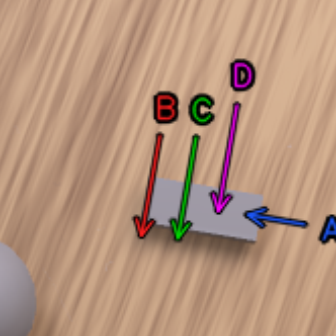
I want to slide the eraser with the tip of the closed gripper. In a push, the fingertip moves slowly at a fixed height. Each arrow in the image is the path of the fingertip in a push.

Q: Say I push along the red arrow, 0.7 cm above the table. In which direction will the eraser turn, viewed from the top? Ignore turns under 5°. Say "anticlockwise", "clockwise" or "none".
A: anticlockwise
